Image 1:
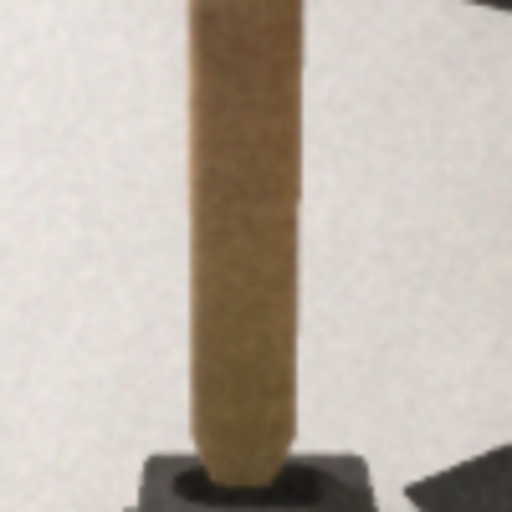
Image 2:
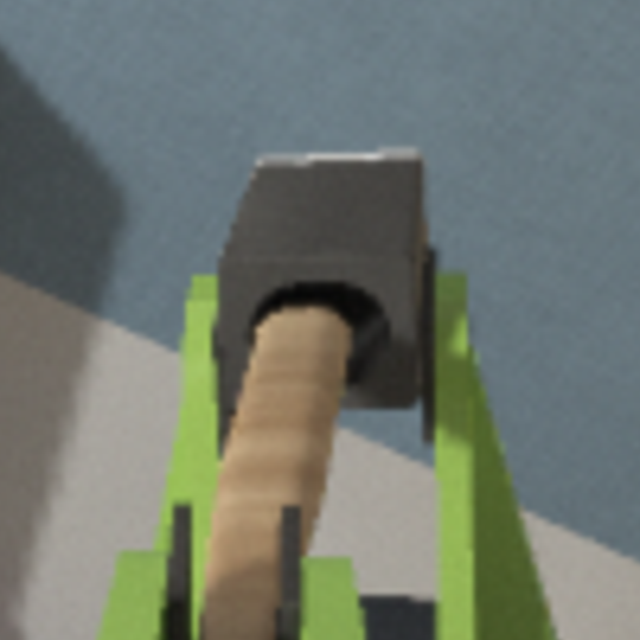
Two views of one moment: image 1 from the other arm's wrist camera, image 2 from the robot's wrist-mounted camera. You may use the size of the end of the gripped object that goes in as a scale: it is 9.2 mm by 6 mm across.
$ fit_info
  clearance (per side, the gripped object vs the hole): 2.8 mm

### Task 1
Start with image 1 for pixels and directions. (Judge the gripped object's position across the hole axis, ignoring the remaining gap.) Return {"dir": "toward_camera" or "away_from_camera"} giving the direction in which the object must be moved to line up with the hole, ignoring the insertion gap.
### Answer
{"dir": "toward_camera"}
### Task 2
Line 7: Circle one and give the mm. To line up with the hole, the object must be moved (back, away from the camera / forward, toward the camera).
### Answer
Forward, toward the camera, 1 mm
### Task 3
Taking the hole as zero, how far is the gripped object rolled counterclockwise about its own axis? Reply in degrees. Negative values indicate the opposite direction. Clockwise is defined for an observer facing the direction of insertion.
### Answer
0
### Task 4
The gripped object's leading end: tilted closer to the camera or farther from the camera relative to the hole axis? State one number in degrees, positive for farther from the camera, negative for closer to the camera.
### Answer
0
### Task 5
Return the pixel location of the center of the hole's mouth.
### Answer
(256, 484)
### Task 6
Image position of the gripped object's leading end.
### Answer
(242, 478)
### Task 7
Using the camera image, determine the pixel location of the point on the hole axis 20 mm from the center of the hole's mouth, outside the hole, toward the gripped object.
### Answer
(258, 255)
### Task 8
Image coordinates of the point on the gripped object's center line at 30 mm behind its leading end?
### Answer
(244, 127)
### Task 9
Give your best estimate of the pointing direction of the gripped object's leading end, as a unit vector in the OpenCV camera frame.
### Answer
[-0.01, 0.94, 0.35]
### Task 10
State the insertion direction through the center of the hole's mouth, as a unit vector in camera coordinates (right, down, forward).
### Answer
[-0.01, 0.94, 0.35]
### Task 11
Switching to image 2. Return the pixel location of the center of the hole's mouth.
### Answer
(319, 335)
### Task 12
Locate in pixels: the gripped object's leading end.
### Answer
(306, 325)
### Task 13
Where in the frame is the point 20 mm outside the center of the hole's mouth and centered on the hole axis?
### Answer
(303, 410)
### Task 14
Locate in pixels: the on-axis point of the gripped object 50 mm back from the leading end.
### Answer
(259, 540)
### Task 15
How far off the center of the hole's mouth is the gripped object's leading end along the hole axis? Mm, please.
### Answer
0 mm
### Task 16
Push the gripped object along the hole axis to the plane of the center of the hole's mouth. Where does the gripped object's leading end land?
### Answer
(306, 325)
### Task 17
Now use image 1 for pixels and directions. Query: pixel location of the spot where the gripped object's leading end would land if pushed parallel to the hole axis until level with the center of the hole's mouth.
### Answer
(242, 479)
